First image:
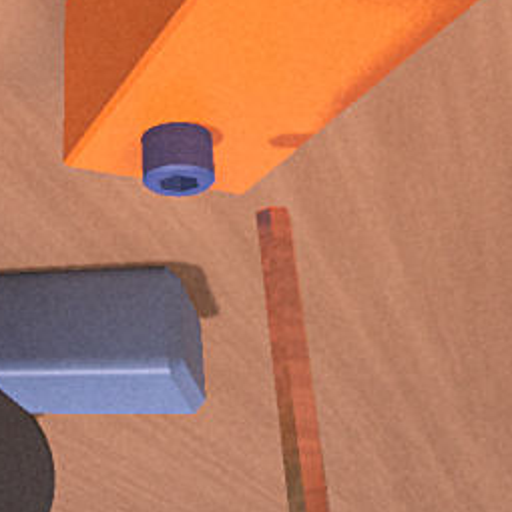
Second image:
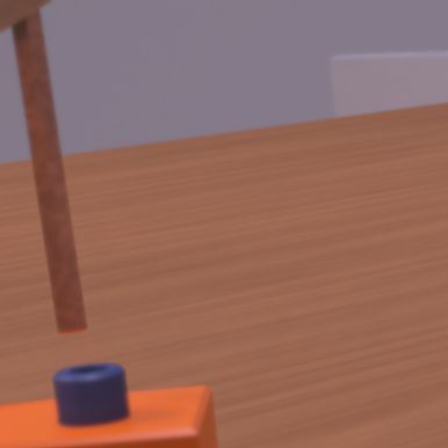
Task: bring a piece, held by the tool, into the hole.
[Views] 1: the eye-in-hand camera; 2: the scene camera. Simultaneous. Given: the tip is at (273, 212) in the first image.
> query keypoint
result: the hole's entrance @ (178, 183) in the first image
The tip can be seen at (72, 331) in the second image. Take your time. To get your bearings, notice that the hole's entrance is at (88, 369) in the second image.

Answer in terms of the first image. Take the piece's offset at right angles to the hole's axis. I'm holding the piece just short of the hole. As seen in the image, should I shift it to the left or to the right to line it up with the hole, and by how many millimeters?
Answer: To the left, 8.8 mm
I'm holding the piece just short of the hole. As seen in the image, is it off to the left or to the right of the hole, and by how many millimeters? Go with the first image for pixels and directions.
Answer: To the right, 8.8 mm
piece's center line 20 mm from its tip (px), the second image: (44, 140)
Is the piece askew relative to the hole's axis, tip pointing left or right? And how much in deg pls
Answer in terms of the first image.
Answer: 0°
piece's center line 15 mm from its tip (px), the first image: (291, 365)
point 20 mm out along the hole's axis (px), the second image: (63, 171)
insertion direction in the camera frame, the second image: [0.07, 0.97, 0.22]
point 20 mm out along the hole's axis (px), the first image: (190, 387)
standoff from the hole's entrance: 0.26 cm
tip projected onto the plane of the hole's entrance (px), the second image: (75, 355)
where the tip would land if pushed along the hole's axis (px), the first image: (270, 187)
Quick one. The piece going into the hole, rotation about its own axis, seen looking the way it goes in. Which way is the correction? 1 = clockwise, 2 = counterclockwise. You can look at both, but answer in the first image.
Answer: 1
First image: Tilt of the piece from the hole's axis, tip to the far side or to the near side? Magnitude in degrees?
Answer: 1° to the far side
